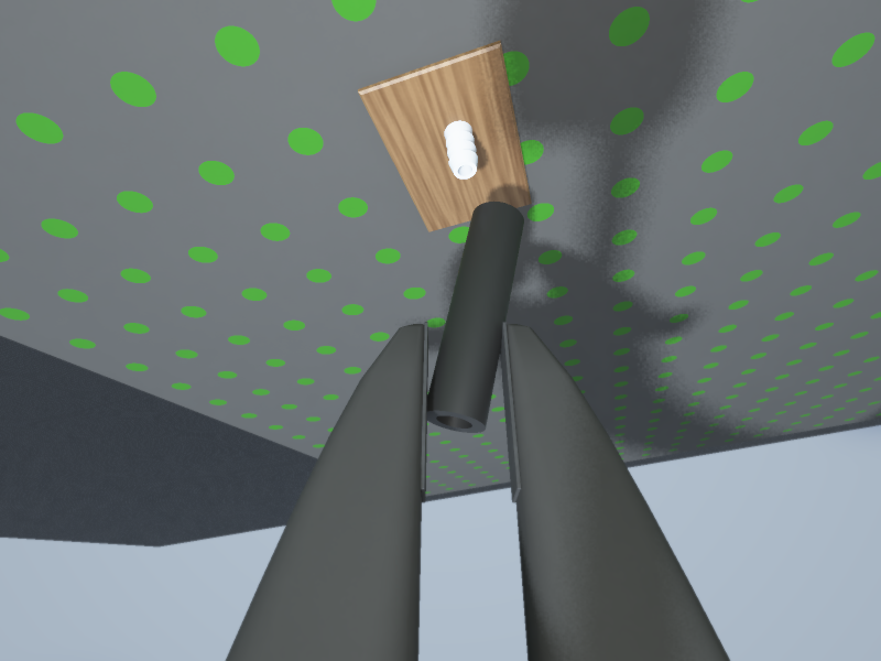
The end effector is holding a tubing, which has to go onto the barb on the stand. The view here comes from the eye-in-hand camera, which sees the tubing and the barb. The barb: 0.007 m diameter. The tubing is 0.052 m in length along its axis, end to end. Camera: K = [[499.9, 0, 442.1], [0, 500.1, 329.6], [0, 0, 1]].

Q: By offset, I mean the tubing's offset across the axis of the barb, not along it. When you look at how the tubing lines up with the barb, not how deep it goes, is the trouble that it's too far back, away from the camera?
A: Yes

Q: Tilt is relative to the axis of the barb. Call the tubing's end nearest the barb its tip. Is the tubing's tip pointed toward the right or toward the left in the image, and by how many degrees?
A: Toward the right, 18.7°

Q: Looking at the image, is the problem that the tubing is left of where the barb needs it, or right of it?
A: It's right of it.

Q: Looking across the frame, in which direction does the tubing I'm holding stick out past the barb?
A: To the right.

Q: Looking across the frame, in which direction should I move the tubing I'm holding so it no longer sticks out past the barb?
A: To the left.
